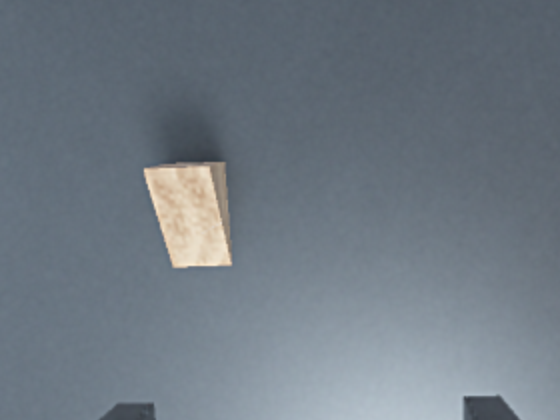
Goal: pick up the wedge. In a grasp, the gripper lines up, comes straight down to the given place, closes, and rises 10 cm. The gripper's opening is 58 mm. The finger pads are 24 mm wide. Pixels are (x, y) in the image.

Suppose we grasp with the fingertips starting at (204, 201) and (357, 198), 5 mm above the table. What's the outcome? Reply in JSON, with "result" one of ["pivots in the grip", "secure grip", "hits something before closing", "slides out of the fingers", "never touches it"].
{"result": "hits something before closing"}
